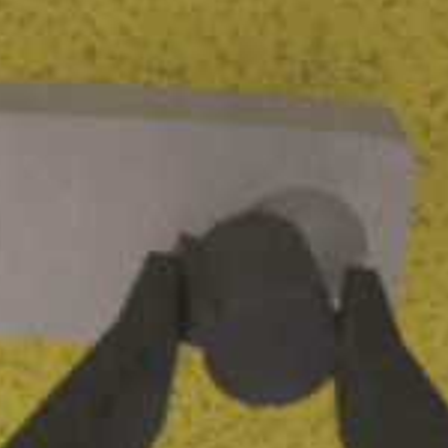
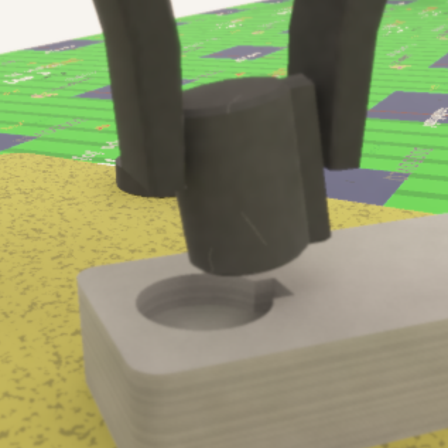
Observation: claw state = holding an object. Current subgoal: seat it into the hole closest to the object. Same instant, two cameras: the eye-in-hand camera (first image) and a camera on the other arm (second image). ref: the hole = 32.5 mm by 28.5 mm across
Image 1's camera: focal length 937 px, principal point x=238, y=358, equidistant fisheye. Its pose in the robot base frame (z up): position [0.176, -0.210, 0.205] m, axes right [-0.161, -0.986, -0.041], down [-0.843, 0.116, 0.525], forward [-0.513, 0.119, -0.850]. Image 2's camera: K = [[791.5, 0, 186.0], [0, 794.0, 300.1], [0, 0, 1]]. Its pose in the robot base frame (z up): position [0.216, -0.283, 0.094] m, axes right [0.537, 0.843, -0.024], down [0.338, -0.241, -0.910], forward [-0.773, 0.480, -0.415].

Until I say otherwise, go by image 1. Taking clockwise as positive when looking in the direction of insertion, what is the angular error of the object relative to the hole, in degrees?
17°

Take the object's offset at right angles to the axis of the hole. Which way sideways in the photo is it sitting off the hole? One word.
left

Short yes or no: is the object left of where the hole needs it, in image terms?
Yes

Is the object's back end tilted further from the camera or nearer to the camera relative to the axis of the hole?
further

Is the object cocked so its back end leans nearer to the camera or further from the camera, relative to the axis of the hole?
further

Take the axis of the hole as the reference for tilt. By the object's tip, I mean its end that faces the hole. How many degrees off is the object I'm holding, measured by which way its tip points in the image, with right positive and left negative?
-9°

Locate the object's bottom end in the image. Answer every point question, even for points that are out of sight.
x=251, y=264

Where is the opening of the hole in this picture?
x=299, y=249

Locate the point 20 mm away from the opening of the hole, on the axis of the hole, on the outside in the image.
x=301, y=293

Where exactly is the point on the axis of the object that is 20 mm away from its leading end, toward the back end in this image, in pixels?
x=265, y=315

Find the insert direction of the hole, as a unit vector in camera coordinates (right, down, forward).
[0.04, -0.52, 0.85]

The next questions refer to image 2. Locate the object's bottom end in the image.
x=249, y=252

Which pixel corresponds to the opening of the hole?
x=204, y=299

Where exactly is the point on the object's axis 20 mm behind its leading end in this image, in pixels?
x=233, y=158

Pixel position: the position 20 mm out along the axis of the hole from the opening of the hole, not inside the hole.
x=202, y=206

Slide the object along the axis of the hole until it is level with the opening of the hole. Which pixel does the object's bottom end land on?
x=249, y=292

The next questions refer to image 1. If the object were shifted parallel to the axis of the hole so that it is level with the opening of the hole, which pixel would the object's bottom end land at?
x=252, y=245
